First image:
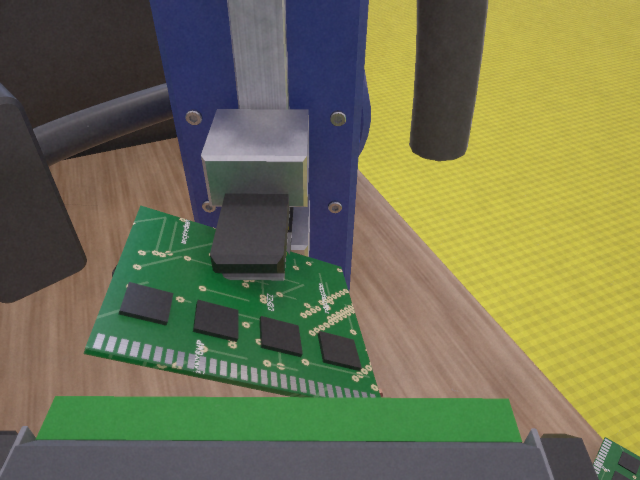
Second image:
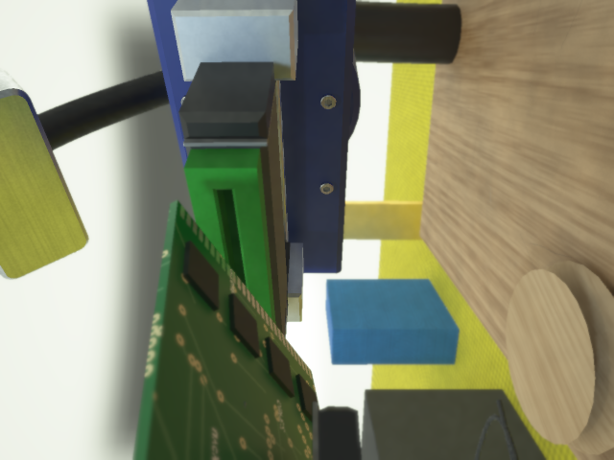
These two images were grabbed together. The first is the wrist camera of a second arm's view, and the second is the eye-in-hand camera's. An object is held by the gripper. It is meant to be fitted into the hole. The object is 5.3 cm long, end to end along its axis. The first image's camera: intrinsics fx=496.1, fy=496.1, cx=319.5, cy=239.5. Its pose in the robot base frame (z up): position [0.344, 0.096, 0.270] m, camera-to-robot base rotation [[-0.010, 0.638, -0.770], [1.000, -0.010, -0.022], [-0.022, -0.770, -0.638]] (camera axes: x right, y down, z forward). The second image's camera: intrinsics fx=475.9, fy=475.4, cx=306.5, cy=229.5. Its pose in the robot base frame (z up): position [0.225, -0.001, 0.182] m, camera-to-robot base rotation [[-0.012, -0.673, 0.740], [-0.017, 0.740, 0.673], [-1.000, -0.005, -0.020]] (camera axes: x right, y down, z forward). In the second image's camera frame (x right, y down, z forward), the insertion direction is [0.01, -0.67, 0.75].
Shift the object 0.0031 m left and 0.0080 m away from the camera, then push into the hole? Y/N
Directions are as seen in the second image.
No. Tilt the object's rear end 8.4° left and 9.5° away from the camera, pivoting on its leading end. Roll it 24.5° clockwise, as seen from its rear end. Then make that move, and slide it straight in.
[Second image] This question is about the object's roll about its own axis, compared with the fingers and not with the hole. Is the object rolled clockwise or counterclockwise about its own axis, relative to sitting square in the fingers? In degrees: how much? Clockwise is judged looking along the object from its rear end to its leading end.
25.2° counterclockwise
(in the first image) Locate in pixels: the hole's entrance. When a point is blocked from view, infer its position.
(284, 420)
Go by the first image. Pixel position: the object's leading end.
(248, 385)
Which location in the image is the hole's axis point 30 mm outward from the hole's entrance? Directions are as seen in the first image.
(292, 287)
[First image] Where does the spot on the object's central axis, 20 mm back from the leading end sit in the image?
(247, 316)
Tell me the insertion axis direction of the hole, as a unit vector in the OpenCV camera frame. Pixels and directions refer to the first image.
[0.00, 0.66, -0.76]
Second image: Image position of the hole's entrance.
(239, 288)
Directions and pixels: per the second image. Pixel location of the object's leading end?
(251, 299)
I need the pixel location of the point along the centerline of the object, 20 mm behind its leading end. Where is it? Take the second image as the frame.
(259, 372)
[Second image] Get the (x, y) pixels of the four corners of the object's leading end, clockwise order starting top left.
(173, 206), (180, 202), (310, 368), (304, 370)
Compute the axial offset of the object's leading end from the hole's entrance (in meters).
0.0094
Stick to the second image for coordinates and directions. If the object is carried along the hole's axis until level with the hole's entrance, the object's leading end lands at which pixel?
(255, 267)
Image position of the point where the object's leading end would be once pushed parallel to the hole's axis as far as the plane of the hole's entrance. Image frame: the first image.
(242, 434)
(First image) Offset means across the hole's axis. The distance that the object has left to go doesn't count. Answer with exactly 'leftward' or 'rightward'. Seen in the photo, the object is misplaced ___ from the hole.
leftward
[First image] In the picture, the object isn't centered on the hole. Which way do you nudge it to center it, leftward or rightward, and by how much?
Rightward, 6.7 mm
